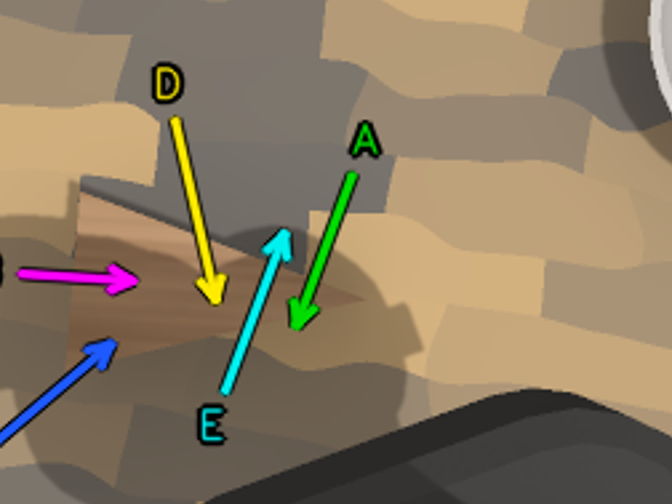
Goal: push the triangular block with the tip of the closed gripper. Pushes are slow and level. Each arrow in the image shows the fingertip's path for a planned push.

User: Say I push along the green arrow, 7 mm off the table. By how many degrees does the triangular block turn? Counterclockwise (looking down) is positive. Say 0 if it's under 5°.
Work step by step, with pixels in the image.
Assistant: The push goes from [352, 175] to [296, 325].
In the image, it goes mostly down.
The center of mass is at [176, 286].
The push's line passes right of the center of mass.
Pushing down, right of the center of mass, turns it clockwise.
Answer: -28
